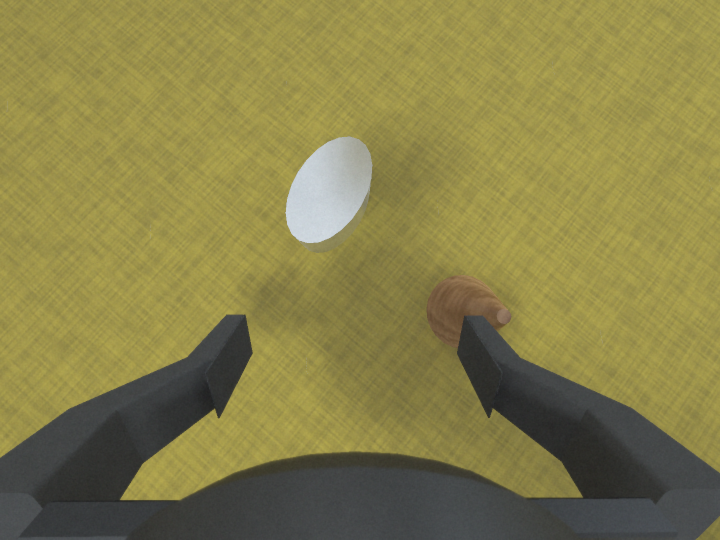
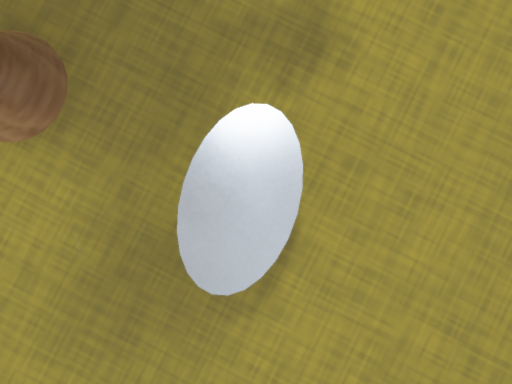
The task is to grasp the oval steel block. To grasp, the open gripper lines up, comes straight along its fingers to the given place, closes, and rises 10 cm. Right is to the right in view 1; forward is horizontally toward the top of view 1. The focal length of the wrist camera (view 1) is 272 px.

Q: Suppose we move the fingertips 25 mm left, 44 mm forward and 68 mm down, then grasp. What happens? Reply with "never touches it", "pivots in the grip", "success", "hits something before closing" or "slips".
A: slips

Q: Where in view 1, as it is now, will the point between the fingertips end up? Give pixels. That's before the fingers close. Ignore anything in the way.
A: [318, 256]

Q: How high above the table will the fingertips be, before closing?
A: 14 mm
